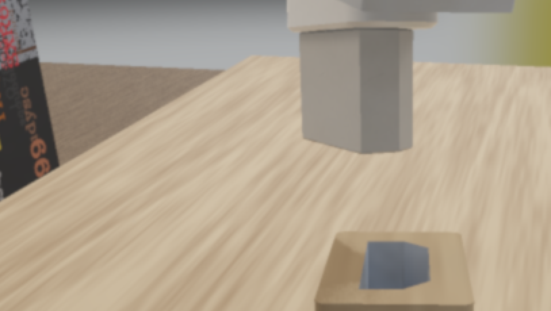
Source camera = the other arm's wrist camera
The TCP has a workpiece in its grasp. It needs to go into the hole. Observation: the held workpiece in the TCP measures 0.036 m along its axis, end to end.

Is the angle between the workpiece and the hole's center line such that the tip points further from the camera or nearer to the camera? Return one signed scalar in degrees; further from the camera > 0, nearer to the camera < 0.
-4

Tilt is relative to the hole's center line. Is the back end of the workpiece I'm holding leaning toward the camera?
No.

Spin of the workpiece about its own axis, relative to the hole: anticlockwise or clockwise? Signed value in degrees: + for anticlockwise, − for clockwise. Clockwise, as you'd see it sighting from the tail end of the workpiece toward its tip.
27

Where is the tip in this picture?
[359, 144]

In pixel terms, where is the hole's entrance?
[396, 263]

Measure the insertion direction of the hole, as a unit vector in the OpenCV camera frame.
[0.00, 0.94, 0.33]

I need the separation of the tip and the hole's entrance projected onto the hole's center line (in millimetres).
17.0 mm

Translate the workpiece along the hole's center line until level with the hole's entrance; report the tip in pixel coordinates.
[360, 263]

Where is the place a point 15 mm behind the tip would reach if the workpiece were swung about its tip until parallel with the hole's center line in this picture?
[357, 30]
